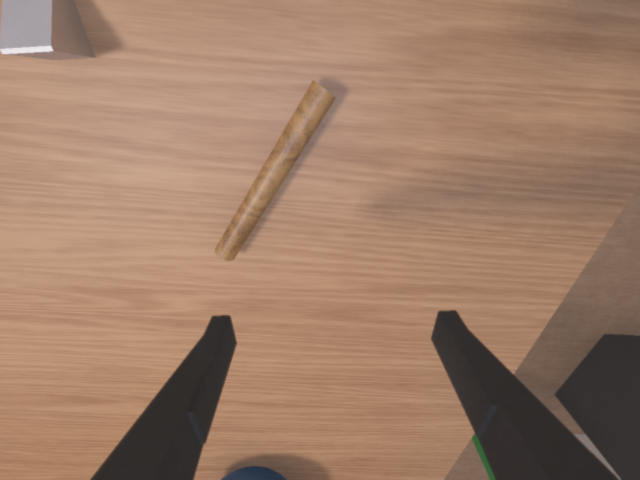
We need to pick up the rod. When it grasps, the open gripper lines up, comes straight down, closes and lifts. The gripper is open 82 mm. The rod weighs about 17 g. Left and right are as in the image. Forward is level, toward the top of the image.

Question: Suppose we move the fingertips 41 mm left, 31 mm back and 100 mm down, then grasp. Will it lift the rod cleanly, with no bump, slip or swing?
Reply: No

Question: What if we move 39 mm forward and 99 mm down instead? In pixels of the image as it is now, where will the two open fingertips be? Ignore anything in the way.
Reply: [264, 172] and [388, 170]

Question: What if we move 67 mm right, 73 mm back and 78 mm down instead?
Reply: [358, 318] and [461, 316]
